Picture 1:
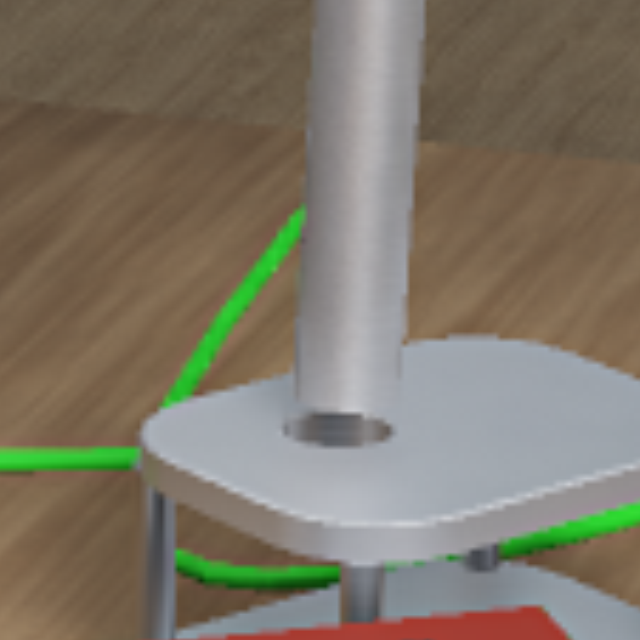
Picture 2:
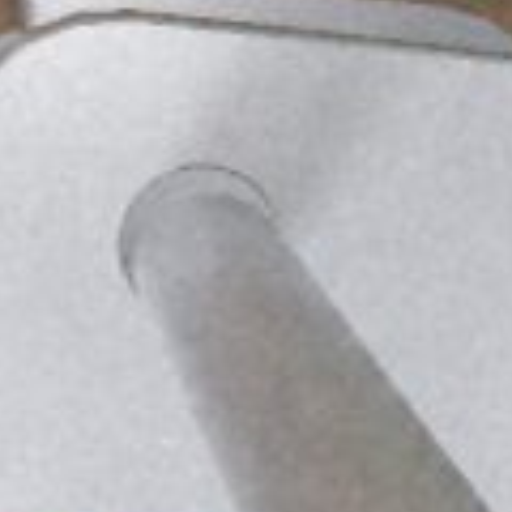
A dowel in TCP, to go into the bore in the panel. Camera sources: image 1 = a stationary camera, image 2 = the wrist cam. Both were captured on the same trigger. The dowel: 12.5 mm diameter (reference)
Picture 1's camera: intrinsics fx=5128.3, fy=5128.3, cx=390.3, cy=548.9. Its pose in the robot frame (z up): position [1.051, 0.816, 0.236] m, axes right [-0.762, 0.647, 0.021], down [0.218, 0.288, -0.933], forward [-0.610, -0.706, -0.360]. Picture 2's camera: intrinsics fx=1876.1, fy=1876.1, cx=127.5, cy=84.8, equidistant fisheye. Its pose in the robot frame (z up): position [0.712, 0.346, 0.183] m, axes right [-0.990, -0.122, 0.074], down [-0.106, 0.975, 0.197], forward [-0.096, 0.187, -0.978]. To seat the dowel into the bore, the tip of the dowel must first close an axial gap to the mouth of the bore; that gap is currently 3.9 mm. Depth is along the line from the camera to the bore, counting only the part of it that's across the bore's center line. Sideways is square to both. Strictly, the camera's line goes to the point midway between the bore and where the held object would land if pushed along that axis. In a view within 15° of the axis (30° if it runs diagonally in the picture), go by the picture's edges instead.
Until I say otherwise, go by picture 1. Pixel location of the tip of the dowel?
[345, 396]
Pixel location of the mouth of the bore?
[337, 427]
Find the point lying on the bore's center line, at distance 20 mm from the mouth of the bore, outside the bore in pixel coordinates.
[340, 263]
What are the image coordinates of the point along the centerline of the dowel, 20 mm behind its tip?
[355, 229]
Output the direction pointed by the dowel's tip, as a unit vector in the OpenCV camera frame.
[-0.06, 0.94, 0.32]
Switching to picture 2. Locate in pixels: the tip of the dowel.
[209, 267]
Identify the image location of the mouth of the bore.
[200, 244]
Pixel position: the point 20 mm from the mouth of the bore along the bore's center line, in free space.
[230, 320]
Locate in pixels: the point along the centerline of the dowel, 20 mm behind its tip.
[257, 348]
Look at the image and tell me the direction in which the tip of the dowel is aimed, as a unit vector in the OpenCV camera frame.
[-0.13, -0.20, 0.97]
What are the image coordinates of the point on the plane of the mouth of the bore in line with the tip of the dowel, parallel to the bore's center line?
[204, 253]
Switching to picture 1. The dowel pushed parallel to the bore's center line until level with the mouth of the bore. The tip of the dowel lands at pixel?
[344, 428]
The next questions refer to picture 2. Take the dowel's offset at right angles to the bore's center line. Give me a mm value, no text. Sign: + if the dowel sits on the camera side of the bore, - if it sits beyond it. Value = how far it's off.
-1
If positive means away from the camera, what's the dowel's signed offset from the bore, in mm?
+1 mm
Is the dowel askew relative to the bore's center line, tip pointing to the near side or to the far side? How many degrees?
1° to the near side
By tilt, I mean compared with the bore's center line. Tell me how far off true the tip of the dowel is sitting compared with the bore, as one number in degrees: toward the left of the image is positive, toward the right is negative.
3°
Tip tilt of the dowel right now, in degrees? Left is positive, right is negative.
+3°
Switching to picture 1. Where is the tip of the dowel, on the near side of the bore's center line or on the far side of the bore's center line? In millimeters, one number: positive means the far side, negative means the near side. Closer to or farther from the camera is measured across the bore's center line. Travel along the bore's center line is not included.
0
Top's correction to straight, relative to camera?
2° toward the camera.
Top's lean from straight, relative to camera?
2° away from the camera.
